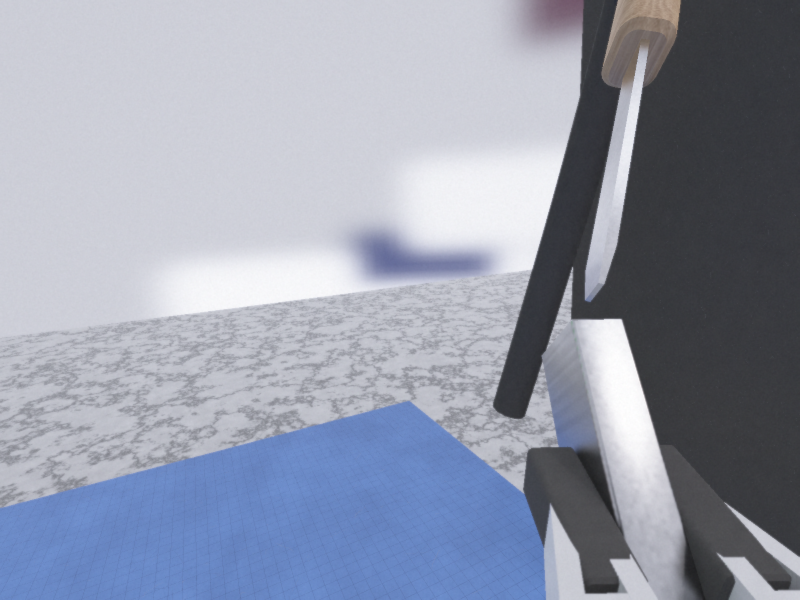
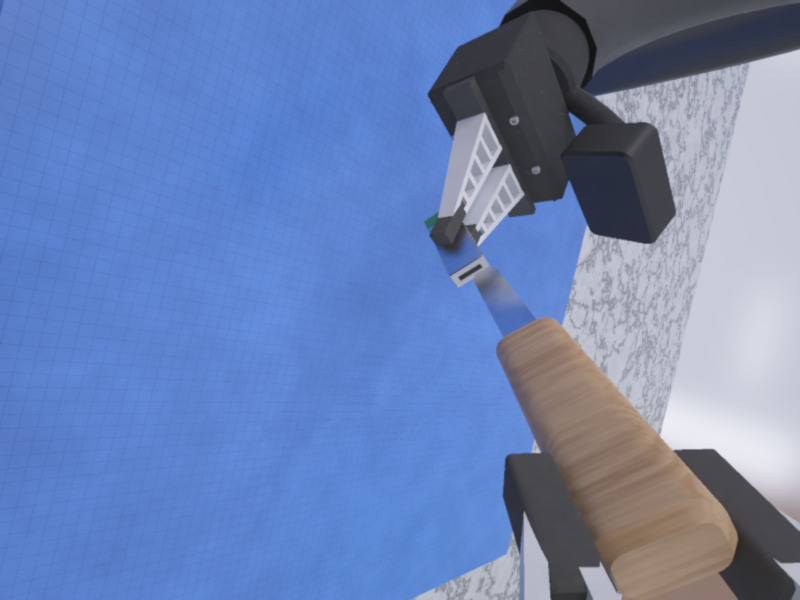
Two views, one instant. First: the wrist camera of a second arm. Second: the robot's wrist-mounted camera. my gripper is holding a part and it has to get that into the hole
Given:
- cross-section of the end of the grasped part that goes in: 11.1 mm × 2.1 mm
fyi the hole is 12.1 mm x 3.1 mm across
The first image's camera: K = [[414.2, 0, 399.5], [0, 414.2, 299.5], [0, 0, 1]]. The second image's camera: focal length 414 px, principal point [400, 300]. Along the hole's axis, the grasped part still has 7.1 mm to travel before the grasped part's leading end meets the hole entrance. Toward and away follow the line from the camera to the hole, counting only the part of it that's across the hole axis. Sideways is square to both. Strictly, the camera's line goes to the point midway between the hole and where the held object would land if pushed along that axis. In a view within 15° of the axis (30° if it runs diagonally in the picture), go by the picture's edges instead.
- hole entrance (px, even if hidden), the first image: [577, 338]
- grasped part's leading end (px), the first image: [594, 292]
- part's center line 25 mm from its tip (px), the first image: [611, 195]
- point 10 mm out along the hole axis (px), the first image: [567, 293]
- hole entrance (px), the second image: [470, 272]
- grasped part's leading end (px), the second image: [482, 271]
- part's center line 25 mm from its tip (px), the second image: [494, 289]
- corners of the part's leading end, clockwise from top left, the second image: [474, 274], [489, 266], [490, 267], [476, 276]
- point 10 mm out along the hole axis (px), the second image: [476, 284]
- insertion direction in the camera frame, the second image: [-0.17, -0.62, 0.77]
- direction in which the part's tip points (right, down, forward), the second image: [0.00, -0.35, 0.94]
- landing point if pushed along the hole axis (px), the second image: [477, 262]
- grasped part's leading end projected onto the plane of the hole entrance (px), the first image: [603, 326]
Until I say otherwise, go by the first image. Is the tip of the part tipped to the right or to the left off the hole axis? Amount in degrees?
20° left
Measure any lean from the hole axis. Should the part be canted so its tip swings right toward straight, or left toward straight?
Right
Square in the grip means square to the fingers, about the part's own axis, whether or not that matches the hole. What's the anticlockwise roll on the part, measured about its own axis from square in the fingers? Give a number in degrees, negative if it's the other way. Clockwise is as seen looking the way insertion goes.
30
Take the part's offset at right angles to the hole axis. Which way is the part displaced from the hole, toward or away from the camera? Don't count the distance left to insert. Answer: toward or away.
toward
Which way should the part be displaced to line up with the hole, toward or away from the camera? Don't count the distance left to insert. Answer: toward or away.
away
